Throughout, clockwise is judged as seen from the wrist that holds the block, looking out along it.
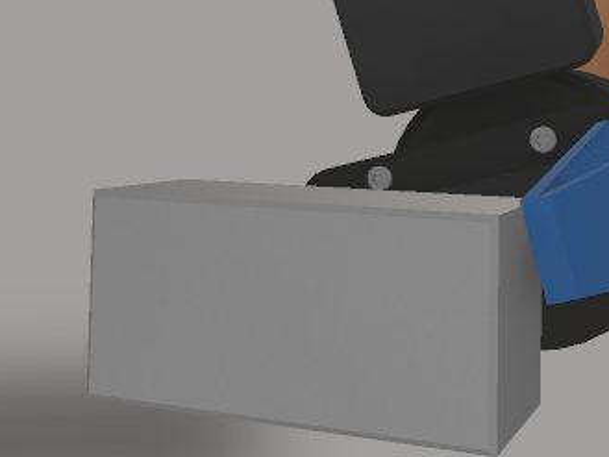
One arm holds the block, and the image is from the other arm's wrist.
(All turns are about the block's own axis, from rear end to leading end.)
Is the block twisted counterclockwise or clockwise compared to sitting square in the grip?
counterclockwise
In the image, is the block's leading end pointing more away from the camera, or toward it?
toward
